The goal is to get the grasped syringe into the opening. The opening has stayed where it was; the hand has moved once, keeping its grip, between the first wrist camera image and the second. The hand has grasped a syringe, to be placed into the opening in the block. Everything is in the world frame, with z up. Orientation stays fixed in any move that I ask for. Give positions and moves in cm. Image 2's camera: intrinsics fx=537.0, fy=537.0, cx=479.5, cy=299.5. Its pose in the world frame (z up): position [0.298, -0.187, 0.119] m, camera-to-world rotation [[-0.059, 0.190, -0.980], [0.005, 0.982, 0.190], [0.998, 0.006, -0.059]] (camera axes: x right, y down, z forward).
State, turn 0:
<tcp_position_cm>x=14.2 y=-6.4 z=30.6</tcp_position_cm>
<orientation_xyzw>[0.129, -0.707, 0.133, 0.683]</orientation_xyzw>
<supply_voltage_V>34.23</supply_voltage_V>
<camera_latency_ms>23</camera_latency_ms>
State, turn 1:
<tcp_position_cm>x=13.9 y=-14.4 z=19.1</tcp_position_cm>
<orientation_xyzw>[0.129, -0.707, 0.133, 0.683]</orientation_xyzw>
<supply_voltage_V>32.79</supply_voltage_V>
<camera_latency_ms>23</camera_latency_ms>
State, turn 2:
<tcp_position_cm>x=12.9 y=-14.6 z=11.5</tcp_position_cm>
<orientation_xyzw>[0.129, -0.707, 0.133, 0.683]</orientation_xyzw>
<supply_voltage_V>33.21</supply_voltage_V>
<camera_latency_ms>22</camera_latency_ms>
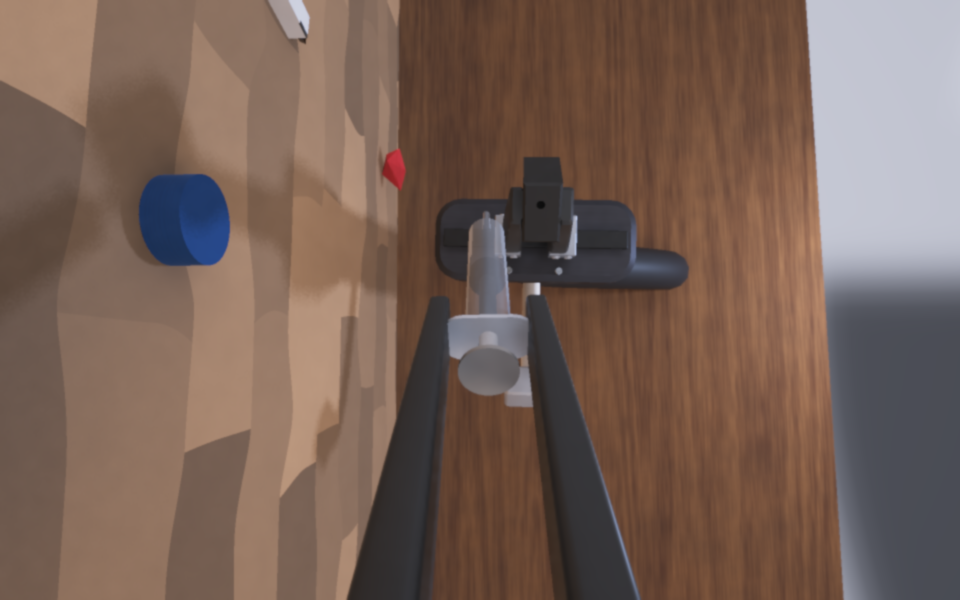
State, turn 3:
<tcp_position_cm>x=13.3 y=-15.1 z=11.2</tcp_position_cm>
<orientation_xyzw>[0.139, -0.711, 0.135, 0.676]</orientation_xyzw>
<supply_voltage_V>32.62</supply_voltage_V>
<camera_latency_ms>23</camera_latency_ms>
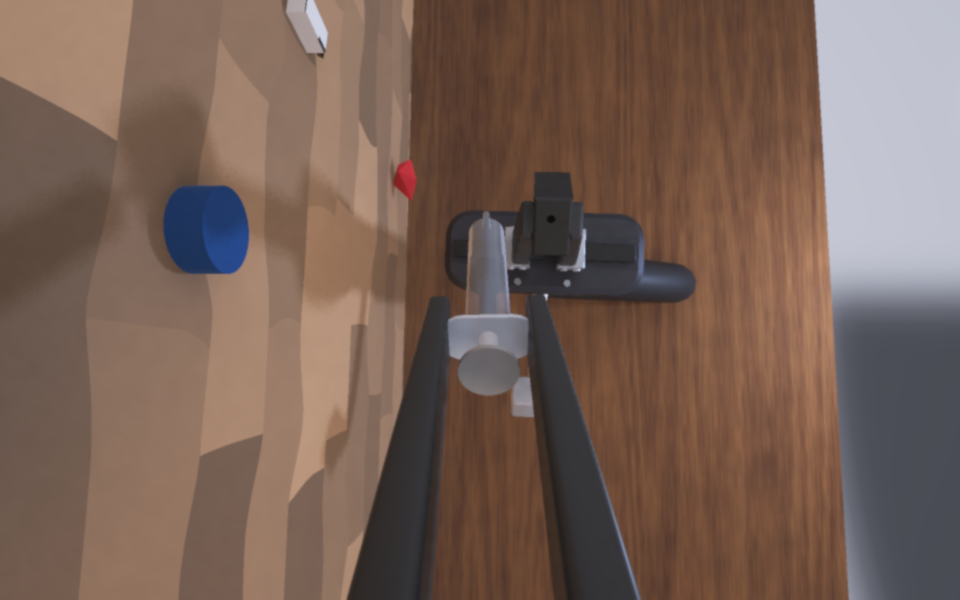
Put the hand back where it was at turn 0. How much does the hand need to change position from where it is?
x=0.9 y=8.7 z=19.4
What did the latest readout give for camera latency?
23 ms
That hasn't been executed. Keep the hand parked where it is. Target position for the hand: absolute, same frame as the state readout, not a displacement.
x=13.3 y=-15.1 z=11.2
